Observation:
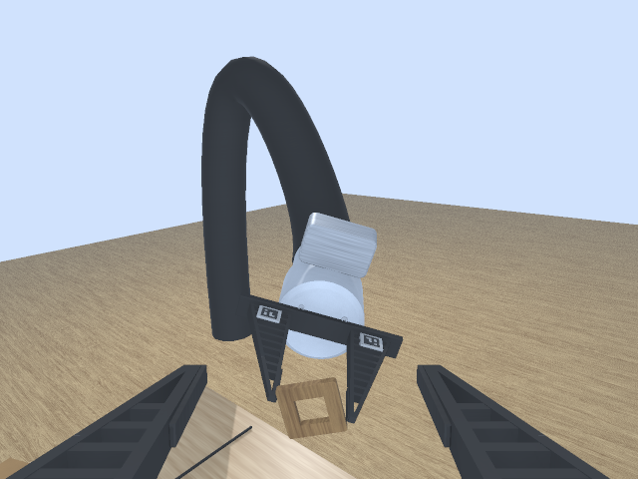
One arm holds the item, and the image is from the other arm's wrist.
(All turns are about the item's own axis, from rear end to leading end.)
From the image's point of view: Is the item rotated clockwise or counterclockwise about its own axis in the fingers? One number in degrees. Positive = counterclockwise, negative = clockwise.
28
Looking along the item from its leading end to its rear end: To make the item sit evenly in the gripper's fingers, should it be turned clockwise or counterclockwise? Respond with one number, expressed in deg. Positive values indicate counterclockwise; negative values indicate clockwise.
-28
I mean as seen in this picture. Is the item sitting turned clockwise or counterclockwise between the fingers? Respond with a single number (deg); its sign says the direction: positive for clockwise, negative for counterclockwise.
-28
